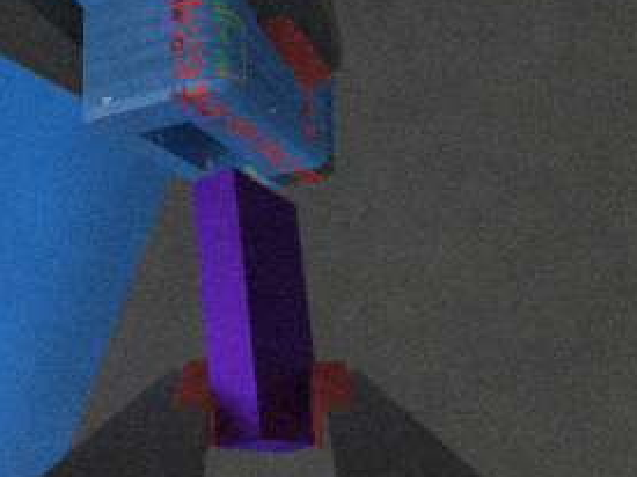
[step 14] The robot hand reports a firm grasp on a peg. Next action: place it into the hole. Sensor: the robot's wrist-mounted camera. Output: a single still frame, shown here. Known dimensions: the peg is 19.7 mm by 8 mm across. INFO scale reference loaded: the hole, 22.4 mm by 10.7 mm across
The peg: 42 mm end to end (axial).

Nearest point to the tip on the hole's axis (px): (199, 218)
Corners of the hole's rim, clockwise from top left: (137, 133), (189, 121), (252, 163), (205, 173)
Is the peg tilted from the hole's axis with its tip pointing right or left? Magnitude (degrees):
4° left
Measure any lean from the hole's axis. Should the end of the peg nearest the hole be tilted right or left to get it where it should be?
right
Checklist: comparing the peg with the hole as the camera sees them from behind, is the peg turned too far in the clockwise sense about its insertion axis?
No
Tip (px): (246, 194)
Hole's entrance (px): (198, 149)
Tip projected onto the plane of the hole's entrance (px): (244, 118)
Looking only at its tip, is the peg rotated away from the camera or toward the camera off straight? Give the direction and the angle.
Away from the camera, 6°
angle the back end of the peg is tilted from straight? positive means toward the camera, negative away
+6°
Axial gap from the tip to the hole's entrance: 13.1 mm
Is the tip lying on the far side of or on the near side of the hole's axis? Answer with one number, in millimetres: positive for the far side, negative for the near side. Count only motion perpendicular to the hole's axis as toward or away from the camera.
-13.8
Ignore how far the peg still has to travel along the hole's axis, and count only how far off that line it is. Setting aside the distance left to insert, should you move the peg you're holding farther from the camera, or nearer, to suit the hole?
Farther
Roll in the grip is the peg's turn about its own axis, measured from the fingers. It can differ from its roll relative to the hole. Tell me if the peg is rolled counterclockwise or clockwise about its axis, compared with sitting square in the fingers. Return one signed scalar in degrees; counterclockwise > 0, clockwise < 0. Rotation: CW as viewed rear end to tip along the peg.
32
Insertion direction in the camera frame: [-0.03, -0.99, 0.11]
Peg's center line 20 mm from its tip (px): (258, 308)
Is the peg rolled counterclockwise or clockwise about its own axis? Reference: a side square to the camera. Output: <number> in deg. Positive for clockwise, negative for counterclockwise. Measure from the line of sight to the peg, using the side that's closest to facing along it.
-31
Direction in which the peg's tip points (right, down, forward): [-0.11, -0.97, 0.21]
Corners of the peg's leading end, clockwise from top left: (191, 181), (232, 165), (296, 204), (257, 218)
